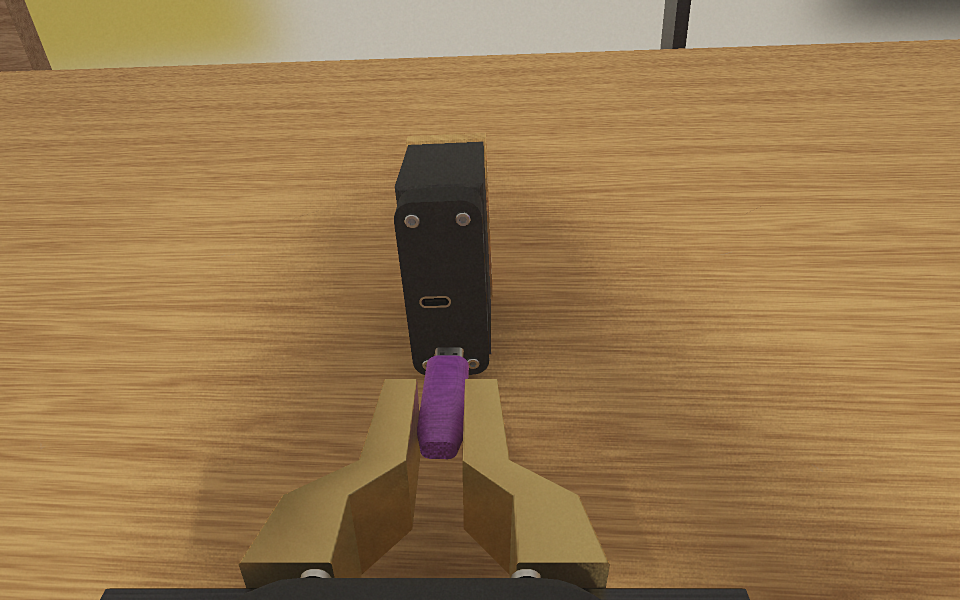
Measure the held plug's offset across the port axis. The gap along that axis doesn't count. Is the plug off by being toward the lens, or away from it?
Away from the lens, 2 mm.

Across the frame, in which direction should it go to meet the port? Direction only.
left

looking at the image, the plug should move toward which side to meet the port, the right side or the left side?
the left side

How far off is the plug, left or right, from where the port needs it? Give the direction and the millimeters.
6 mm right
